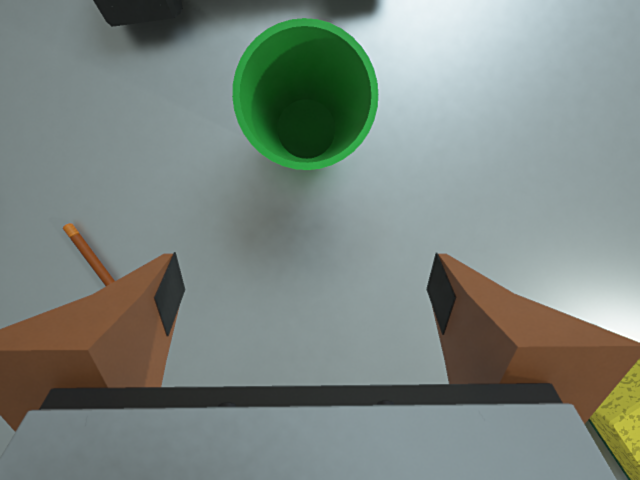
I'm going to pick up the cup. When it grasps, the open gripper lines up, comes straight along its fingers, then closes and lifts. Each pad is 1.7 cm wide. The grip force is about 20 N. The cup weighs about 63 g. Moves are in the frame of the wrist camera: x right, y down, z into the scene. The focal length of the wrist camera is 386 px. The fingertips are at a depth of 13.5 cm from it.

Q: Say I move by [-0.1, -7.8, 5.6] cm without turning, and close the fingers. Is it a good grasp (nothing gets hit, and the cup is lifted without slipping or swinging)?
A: Yes.
